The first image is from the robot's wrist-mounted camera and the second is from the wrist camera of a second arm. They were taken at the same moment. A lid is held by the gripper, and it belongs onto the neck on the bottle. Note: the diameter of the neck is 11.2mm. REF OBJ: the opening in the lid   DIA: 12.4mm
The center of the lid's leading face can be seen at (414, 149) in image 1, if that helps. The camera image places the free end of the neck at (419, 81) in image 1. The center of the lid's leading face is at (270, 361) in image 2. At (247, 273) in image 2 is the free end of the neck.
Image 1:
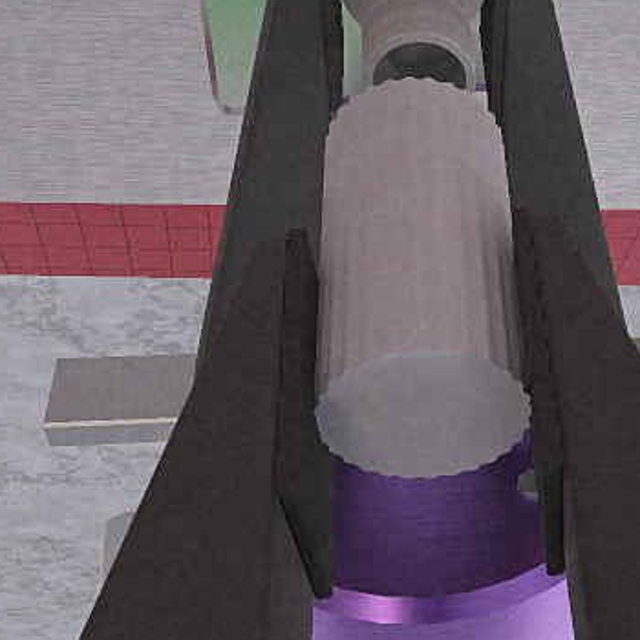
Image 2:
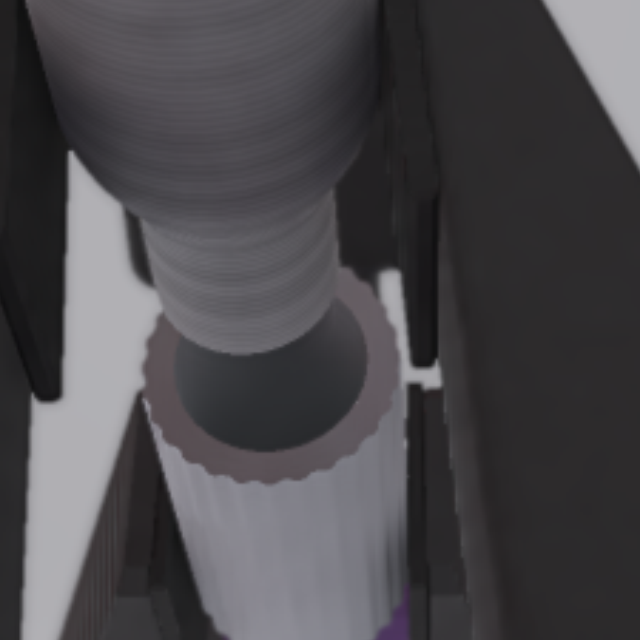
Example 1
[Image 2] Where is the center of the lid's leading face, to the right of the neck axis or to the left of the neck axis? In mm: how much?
right, 0.7 mm

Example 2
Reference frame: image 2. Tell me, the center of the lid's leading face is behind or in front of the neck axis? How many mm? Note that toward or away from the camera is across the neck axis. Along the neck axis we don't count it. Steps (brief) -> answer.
Leading end at (270, 361), neck at (247, 273)
Gap along the axis ≈ 8.3 mm
Pushed straight on, it lands at (261, 293)
Its miss has a component of 22.5 px toward the viewer
Scale that way ≈ 14.33 px/mm
Offset = 22.5 / 14.33 = 1.6 mm
Answer: in front, 1.6 mm

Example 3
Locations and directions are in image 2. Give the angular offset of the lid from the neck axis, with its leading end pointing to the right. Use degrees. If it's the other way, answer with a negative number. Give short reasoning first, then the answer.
Leading end at (270, 361)
30 mm back along its center line: (302, 551)
If it were straight, that would be at (297, 551)
The difference has a component of 4.8 px to the right
At about 13.09 px/mm, that's 4.8 / 13.09 = 0.4 mm
Its back end leans asin(0.4 / 30) = 1° that way, so its leading end points to the left
Answer: -1
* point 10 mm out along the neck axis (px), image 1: (423, 148)
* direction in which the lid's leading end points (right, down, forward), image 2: [-0.04, -0.65, -0.76]
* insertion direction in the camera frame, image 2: [-0.03, -0.65, -0.76]
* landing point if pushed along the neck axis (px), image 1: (412, 94)
